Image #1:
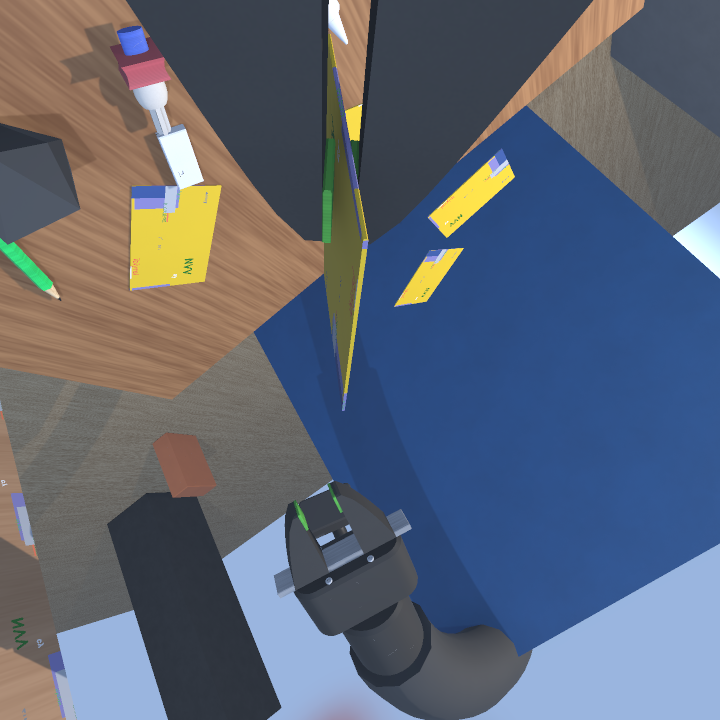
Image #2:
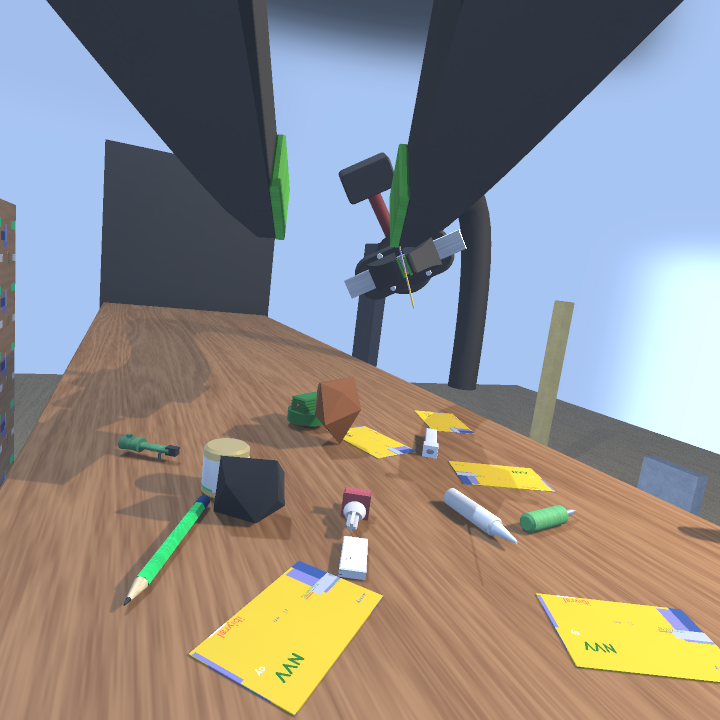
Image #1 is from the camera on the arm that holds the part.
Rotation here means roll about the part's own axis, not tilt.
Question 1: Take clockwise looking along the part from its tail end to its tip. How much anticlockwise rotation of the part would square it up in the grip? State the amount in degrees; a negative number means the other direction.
-9

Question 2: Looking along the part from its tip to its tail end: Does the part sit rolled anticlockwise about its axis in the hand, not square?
No

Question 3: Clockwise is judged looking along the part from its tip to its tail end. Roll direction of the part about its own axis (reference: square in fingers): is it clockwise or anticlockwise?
Clockwise

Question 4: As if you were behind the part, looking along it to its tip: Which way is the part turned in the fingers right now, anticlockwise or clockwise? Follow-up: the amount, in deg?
Anticlockwise, 9°
